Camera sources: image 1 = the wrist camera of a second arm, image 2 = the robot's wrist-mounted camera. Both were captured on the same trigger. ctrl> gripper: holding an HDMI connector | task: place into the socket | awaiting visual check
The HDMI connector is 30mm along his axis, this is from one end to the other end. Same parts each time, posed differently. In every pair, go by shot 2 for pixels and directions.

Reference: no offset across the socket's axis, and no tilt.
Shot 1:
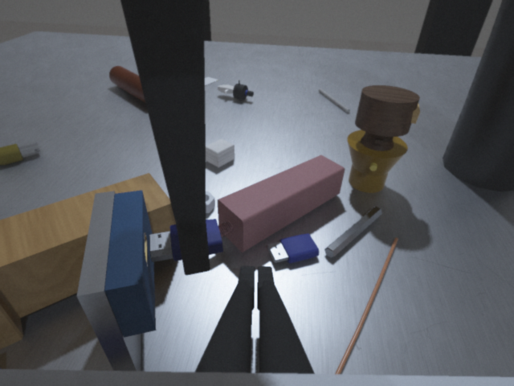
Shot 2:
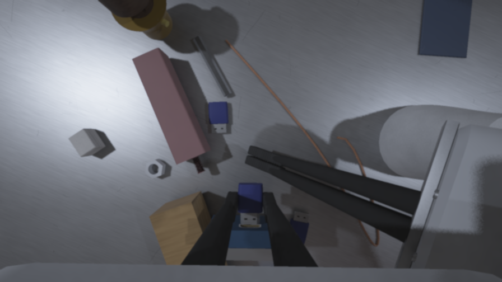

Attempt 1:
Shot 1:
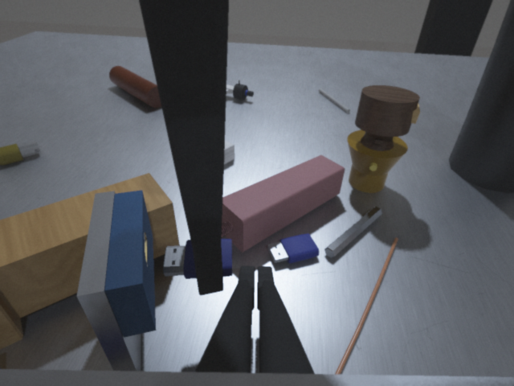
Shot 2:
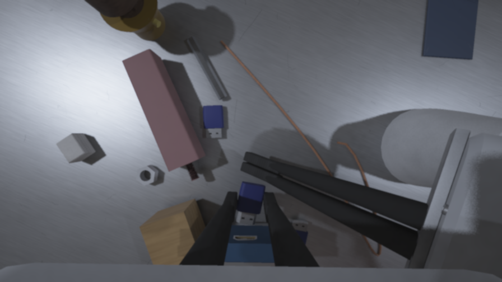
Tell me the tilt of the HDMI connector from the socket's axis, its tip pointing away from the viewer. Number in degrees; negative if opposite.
0

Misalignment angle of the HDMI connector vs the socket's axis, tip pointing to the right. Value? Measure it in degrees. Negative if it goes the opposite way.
-11

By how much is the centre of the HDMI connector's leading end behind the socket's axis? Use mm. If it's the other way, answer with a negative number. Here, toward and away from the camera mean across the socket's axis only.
+9.9

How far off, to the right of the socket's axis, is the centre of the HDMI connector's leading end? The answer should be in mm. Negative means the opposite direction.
+0.1
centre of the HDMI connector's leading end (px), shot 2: (245,223)
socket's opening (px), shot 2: (245,238)

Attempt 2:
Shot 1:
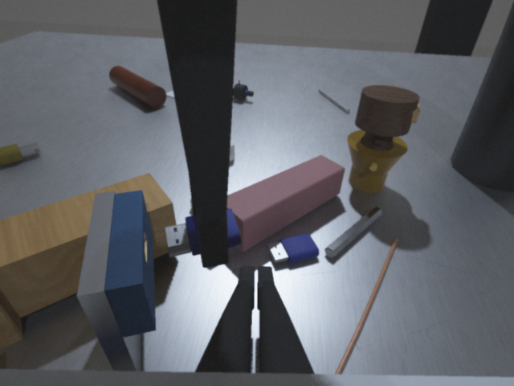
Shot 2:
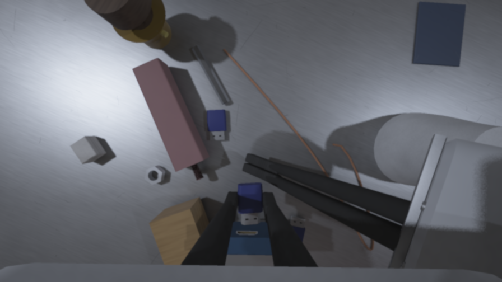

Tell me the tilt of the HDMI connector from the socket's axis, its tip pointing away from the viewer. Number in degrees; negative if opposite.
+2

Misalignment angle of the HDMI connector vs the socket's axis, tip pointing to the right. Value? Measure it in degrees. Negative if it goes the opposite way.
+2

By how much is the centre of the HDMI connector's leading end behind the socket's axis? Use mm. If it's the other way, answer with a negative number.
-4.5

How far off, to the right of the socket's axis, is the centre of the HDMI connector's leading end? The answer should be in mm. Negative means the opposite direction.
+2.8
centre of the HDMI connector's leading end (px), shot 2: (250,223)
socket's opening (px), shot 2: (246,232)
